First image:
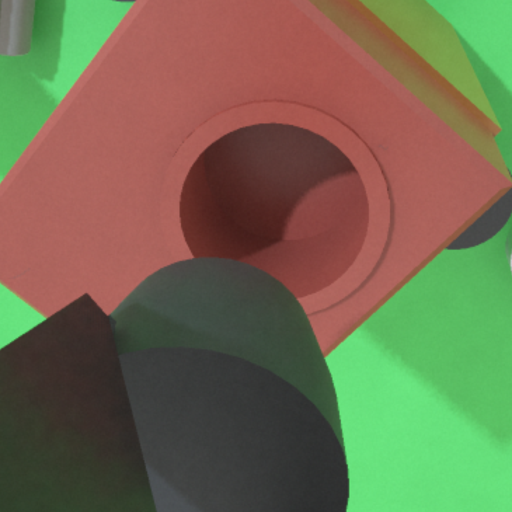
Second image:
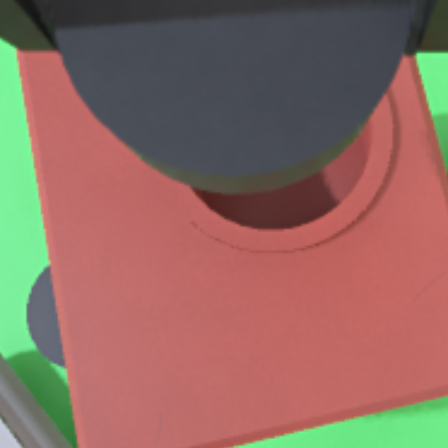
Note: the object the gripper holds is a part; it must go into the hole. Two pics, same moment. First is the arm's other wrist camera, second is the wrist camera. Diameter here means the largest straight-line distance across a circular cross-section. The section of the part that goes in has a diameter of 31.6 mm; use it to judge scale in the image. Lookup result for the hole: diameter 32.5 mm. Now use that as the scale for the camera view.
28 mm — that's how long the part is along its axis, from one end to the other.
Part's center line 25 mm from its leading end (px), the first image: (190, 466)
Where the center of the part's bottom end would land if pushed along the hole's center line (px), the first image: (249, 225)
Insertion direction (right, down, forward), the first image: [0.16, -0.44, 0.88]
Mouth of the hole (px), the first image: (272, 215)
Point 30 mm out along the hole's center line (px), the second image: (260, 81)
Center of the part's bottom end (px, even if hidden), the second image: (245, 86)
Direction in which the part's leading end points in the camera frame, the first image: [0.12, -0.46, 0.88]
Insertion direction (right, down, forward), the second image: [0.01, 0.25, 0.97]

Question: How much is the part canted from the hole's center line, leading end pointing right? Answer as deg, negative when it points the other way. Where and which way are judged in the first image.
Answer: -3

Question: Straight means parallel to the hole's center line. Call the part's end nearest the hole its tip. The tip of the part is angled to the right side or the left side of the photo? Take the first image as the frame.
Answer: It is angled to the left side.
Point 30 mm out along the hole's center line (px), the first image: (254, 292)
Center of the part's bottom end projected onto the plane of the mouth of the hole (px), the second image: (267, 156)
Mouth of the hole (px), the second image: (273, 131)

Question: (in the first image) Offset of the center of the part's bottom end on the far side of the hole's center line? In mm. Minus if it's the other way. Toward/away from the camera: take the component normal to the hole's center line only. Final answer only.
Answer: 2.8

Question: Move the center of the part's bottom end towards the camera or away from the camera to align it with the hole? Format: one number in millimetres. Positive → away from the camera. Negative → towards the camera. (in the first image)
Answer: -2.8
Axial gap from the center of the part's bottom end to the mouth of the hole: 42.9 mm
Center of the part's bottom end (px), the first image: (213, 347)
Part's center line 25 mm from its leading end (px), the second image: (235, 12)

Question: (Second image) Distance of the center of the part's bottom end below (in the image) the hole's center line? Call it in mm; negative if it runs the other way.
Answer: 4.3

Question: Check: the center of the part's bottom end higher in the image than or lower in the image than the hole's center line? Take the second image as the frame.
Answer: Lower
